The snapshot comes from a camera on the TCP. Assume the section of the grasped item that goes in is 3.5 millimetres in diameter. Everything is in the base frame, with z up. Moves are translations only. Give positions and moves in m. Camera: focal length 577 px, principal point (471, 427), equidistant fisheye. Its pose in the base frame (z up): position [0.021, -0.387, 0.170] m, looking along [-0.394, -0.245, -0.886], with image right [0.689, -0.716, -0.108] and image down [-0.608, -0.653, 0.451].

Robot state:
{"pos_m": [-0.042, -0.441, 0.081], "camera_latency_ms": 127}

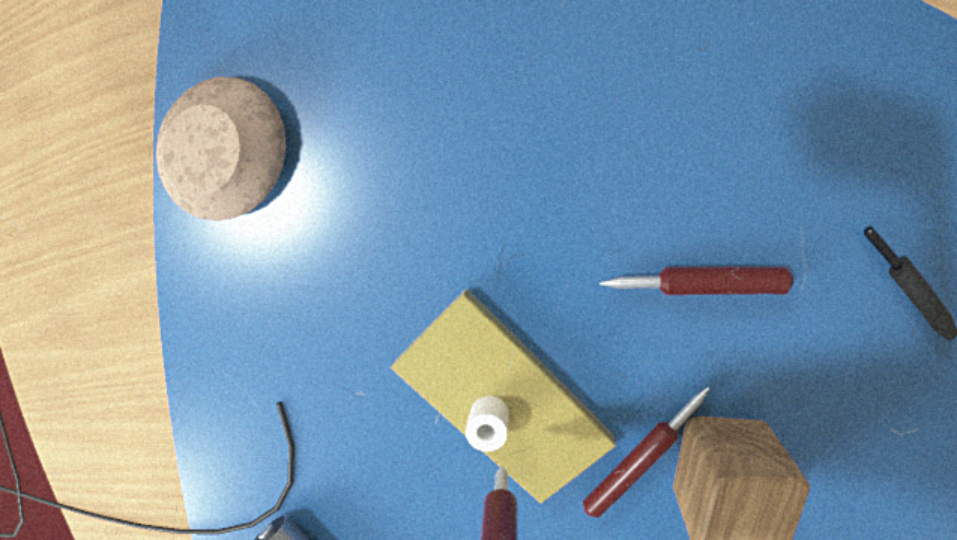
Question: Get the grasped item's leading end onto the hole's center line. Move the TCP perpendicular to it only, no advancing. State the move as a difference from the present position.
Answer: [0.000, 0.007, 0.000]
